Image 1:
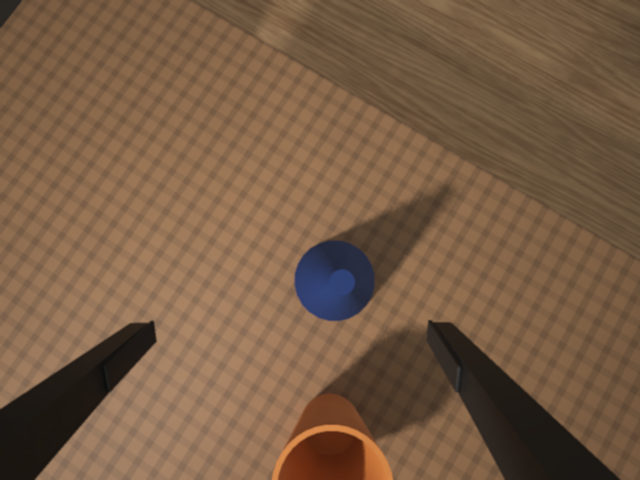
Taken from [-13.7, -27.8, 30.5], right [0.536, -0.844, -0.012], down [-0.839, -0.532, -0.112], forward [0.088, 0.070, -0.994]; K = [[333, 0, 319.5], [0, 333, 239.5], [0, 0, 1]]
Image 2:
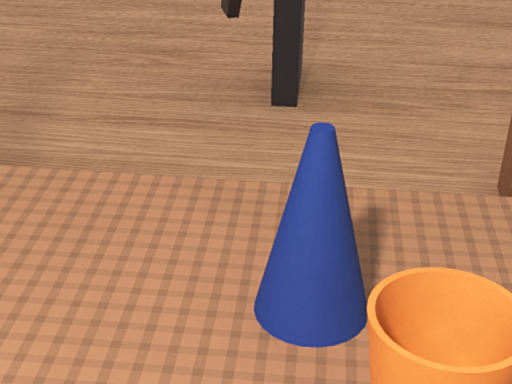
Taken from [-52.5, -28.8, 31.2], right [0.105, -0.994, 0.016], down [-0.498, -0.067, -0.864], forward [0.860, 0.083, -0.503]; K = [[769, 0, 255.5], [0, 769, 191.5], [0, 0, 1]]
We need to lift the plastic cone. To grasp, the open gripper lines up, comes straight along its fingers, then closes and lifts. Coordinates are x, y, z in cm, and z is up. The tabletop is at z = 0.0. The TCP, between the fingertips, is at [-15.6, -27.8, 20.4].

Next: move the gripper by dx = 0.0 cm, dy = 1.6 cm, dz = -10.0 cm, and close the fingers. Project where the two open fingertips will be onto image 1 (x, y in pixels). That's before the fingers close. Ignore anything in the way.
[217, 289] and [352, 288]

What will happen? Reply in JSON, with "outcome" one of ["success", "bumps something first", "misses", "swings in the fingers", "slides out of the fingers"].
{"outcome": "bumps something first"}
